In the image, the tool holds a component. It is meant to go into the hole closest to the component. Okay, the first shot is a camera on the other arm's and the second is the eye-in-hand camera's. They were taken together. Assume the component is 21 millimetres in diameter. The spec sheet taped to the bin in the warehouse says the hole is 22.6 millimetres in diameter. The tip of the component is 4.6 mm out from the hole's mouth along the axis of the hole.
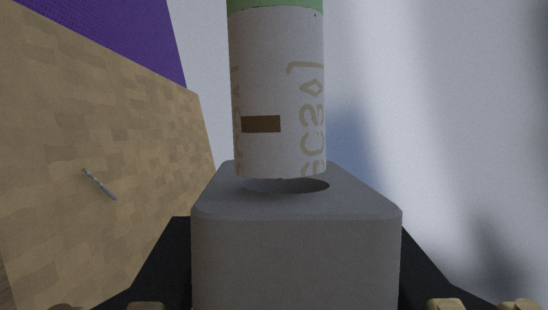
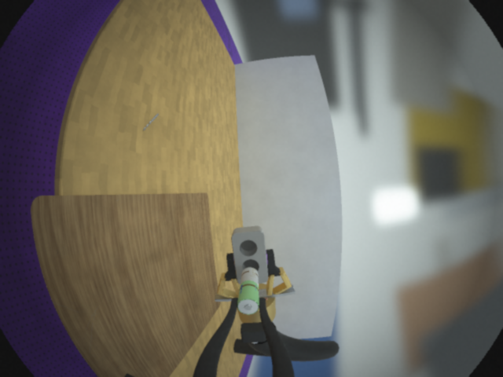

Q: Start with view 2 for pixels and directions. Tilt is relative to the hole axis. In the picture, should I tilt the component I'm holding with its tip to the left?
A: Yes
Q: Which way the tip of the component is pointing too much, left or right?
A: It points too much to the right.
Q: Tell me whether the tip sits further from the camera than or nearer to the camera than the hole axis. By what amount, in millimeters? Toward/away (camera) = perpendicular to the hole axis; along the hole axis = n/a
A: 8.7 mm further
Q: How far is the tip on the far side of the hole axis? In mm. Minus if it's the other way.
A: 8.7
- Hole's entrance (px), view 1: (285, 183)
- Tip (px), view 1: (280, 171)
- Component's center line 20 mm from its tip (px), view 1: (277, 84)
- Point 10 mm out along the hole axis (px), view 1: (286, 145)
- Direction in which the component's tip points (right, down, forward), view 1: [0.04, 0.99, 0.12]
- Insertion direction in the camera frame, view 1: [-0.01, 0.99, 0.12]
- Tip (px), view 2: (249, 274)
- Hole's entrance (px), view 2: (250, 266)
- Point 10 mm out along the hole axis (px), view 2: (250, 270)
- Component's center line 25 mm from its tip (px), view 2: (249, 283)
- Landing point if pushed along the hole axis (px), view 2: (249, 272)
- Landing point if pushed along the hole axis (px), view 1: (280, 191)
